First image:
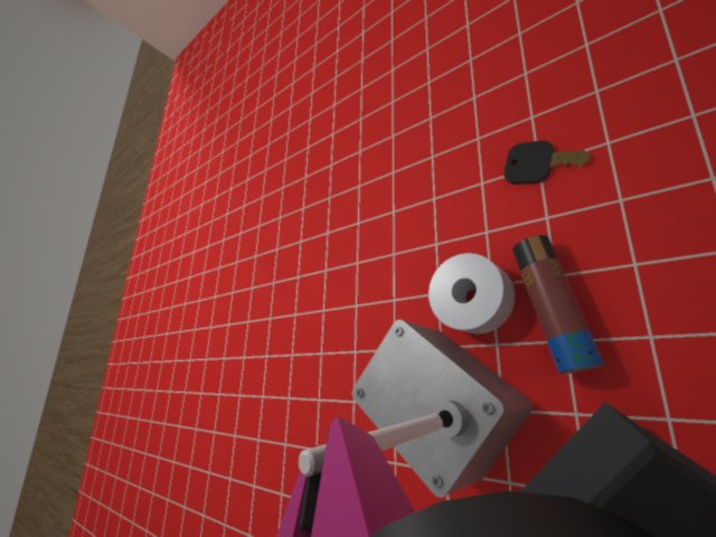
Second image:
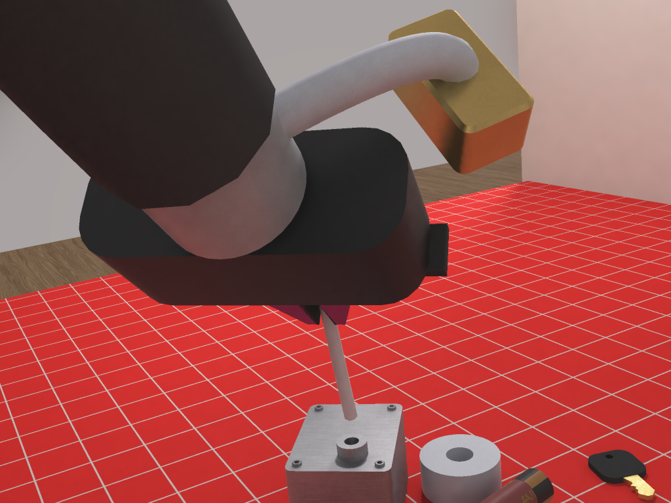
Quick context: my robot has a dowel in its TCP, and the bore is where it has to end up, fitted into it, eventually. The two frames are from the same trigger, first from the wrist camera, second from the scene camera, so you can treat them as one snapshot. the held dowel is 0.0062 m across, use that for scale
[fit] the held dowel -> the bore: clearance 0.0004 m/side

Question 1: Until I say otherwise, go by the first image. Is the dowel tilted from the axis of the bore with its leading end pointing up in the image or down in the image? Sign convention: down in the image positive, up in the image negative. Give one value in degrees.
-5.2

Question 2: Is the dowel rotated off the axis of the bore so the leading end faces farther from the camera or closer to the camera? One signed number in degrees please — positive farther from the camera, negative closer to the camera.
-3.7

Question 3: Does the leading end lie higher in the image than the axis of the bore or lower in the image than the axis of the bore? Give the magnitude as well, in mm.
Lower, 1 mm

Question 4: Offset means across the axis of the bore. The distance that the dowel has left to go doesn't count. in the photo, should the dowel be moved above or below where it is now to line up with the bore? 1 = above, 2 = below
1

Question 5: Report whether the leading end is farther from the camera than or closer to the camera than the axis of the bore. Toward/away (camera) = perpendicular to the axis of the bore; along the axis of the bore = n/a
Closer

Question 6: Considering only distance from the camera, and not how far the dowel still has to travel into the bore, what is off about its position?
It is too close to the camera
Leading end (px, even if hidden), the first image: [436, 422]
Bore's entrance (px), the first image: [445, 418]
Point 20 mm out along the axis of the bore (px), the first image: [421, 421]
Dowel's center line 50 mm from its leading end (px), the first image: [349, 449]
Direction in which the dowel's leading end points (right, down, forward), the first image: [0.66, 0.15, 0.73]
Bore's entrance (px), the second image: [351, 441]
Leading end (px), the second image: [351, 418]
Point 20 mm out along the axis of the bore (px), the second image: [347, 402]
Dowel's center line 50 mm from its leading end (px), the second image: [328, 319]
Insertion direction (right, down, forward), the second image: [0.10, 0.96, 0.27]
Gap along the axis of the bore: 13 mm
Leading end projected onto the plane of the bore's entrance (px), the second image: [353, 443]
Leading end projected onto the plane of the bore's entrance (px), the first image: [451, 420]
